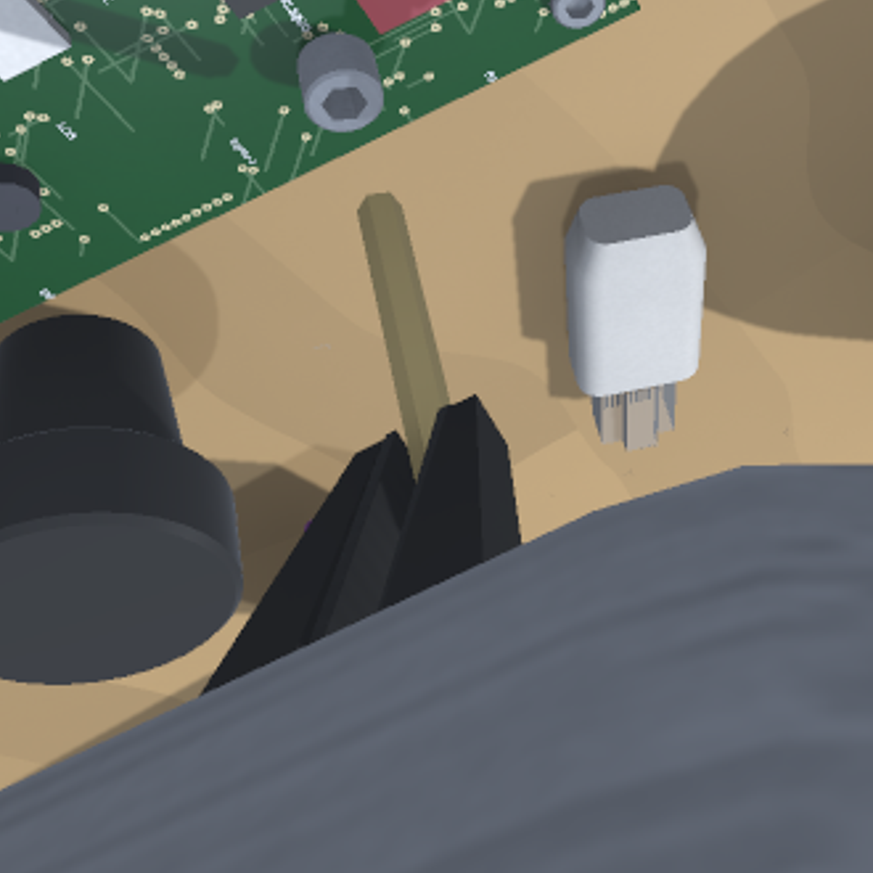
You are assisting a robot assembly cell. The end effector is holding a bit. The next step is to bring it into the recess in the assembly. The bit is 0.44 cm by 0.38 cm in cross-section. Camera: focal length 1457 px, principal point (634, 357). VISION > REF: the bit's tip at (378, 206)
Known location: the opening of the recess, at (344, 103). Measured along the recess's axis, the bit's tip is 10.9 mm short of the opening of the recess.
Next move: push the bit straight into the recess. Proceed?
Not yet. Swing the bit's rear end 3° further from the camera, pivoting on its tip. Twist it 3° clockwise, as seen from its rear end. Move the bit 1.2 mm to the left and 4.3 mm nearer to the camera. Then slide it straight in.
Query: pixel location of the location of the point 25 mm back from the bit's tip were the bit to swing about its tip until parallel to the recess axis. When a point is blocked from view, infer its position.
(421, 401)
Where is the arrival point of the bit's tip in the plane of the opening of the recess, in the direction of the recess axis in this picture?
(363, 133)
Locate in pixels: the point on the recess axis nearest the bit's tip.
(360, 176)
